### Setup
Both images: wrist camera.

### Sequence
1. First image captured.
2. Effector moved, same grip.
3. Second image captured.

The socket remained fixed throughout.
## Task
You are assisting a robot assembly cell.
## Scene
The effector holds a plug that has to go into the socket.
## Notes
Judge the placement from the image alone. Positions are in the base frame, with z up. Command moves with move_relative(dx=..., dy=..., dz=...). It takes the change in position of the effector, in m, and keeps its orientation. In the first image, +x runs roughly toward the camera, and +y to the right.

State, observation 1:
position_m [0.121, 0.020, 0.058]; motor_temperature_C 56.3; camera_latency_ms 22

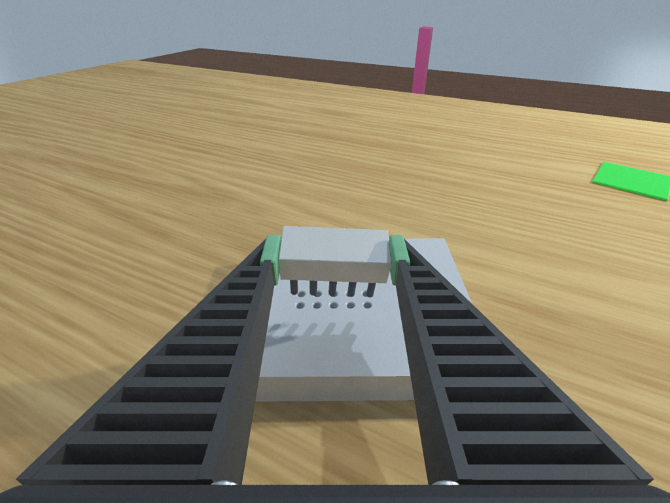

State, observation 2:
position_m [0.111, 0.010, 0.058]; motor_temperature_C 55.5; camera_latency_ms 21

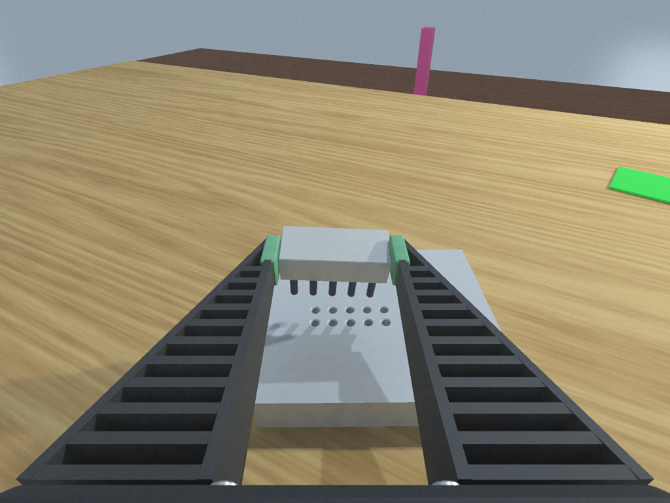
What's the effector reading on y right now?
0.010
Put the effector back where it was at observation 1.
move_relative(dx=0.010, dy=0.010, dz=0.000)
